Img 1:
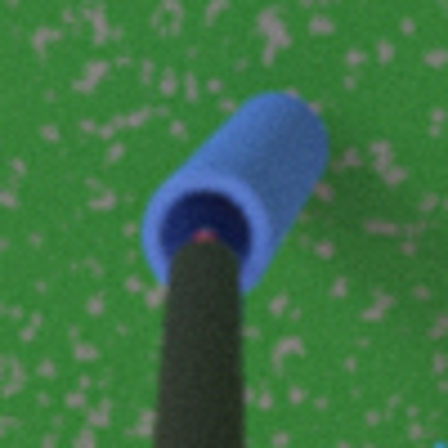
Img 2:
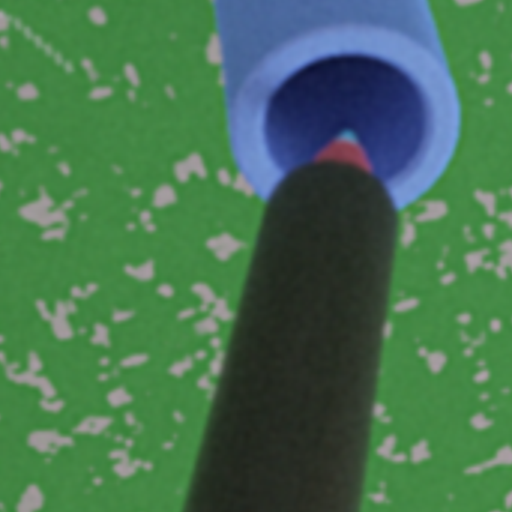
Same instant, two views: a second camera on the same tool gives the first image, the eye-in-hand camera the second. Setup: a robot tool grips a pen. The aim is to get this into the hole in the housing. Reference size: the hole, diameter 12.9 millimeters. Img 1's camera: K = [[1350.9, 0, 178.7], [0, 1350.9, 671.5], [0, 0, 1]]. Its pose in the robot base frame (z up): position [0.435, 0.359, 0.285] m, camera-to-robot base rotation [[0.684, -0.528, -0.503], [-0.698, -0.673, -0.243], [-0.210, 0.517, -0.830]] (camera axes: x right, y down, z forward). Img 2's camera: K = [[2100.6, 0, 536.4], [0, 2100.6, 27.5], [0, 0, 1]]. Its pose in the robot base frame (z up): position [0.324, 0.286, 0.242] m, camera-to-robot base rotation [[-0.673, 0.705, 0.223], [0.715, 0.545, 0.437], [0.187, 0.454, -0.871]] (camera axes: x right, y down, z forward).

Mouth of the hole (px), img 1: [206, 238]
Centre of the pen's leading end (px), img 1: [205, 234]
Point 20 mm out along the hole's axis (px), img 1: [175, 279]
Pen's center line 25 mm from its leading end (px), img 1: [203, 309]
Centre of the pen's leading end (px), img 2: [348, 137]
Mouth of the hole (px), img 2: [345, 128]
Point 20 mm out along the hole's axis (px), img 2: [376, 270]
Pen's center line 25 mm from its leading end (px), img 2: [317, 291]
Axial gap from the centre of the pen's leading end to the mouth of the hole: 0.3 mm
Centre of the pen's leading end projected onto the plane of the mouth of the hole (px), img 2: [347, 135]
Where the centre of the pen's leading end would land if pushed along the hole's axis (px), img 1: [205, 234]
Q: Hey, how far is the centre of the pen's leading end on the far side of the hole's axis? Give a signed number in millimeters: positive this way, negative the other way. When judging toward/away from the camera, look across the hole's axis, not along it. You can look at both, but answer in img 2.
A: 0.7
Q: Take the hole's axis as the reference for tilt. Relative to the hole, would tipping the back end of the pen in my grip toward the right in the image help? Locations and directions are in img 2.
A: Yes
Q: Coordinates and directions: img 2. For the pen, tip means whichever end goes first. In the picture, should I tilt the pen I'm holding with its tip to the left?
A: Yes
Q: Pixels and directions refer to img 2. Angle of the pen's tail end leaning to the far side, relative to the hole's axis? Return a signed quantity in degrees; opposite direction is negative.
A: -7.6
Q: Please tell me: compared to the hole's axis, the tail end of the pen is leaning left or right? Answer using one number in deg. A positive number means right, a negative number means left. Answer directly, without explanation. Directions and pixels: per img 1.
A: 10.6
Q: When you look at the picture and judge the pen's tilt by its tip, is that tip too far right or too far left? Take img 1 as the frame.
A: The tip is too far left.
